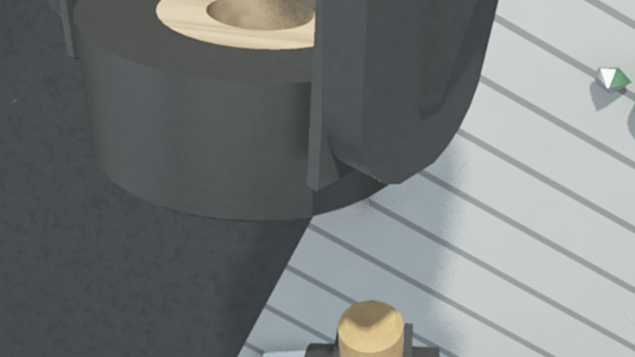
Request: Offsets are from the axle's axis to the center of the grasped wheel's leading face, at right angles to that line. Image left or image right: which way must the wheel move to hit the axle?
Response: Image right
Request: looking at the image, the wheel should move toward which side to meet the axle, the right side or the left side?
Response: the right side
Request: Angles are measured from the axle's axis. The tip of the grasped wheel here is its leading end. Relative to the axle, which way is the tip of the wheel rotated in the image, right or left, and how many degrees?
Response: Left, 7 degrees
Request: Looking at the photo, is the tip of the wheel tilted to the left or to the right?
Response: To the left.
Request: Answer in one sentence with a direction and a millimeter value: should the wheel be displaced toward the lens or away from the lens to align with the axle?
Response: It should be displaced 6.9 mm toward the lens.
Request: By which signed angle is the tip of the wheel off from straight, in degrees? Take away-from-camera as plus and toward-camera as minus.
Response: -6°
